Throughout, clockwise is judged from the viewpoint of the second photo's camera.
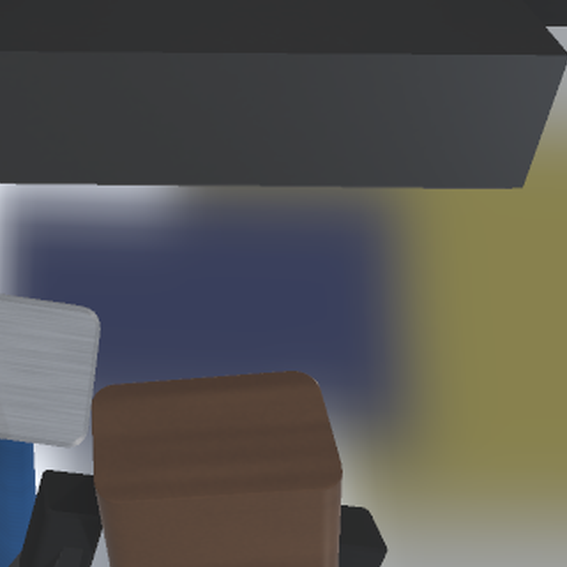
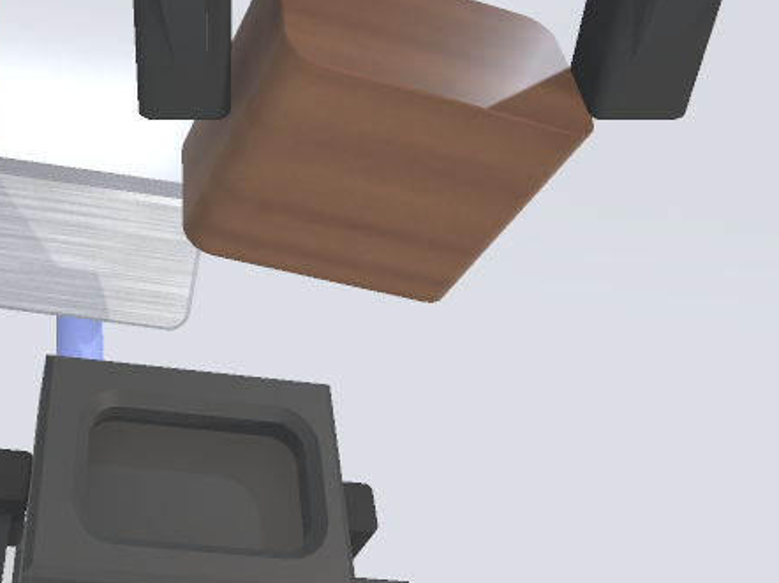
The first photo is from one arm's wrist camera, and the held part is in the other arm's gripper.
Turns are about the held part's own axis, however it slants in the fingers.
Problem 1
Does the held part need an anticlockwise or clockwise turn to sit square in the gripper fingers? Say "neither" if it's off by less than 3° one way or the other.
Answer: neither
